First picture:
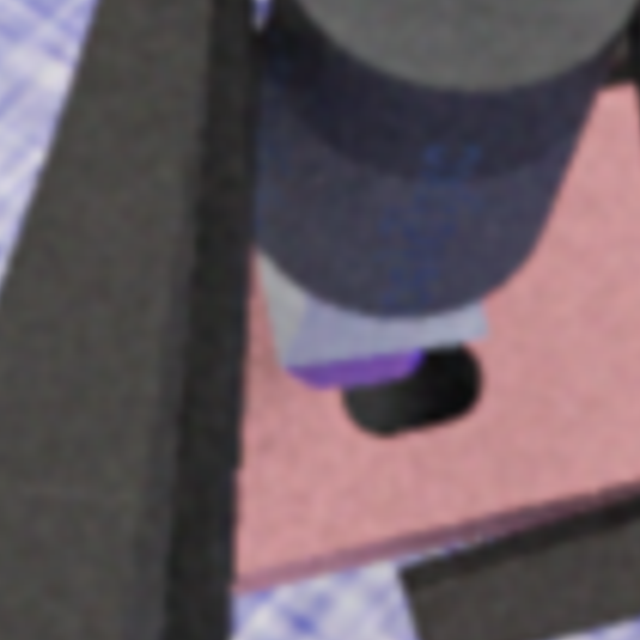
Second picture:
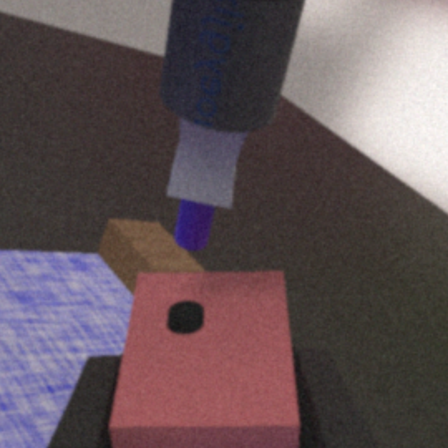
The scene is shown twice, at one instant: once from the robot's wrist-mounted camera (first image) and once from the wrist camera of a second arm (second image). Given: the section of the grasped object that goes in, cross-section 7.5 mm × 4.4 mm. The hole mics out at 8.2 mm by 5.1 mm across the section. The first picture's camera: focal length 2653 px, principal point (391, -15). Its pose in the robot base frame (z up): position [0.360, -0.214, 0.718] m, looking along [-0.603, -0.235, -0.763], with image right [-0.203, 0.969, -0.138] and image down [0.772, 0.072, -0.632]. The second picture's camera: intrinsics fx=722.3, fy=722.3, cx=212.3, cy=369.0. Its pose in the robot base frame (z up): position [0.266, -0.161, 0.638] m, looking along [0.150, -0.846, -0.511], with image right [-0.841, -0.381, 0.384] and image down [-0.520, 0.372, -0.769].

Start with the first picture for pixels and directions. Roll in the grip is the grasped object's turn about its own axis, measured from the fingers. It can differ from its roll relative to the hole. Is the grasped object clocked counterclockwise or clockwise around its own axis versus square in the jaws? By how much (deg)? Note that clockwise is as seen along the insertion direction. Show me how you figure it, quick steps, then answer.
Across its leading end, its midline runs from (280, 357) to (420, 337)
Square in the fingers, that would run from (279, 346) to (421, 348)
So it's rolled about 10° counterclockwise
Answer: counterclockwise, 10°

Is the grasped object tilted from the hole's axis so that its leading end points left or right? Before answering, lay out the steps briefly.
Leading end at (350, 347)
30 mm back along its center line: (429, 65)
If it were straight, that would be at (382, 223)
The difference has a component of 48.8 px right
At about 24.06 px/mm, that's 48.8 / 24.06 = 2.0 mm
Its tail end leans asin(2.0 / 30) = 4° that way, so its leading end points left
Answer: left

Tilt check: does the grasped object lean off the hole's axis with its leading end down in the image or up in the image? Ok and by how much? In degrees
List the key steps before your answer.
Leading end at (350, 347)
30 mm back along its center line: (429, 65)
If it were straight, that would be at (382, 223)
The difference has a component of 163.6 px up in the image
At about 23.42 px/mm, that's 163.6 / 23.42 = 7.0 mm
Its tail end leans asin(7.0 / 30) = 13° that way, so its leading end points down in the image
Answer: down, 13°

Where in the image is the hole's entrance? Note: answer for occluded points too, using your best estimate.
(412, 386)

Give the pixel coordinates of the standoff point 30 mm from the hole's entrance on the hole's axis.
(455, 281)

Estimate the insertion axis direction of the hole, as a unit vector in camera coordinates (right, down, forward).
[-0.06, 0.30, 0.95]

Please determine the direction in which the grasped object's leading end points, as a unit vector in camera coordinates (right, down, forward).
[-0.12, 0.51, 0.85]

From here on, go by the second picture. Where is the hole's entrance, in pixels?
(185, 317)

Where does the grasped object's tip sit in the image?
(191, 234)

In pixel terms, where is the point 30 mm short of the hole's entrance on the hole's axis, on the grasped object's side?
(171, 97)

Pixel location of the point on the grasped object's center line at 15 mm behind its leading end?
(212, 131)

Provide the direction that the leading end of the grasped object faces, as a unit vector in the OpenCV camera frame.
[-0.18, 0.68, 0.71]

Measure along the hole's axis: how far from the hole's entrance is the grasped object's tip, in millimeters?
10.8 mm

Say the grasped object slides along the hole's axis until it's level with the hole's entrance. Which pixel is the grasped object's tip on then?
(195, 301)

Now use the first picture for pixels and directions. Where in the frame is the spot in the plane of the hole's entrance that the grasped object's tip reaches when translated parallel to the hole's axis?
(342, 380)
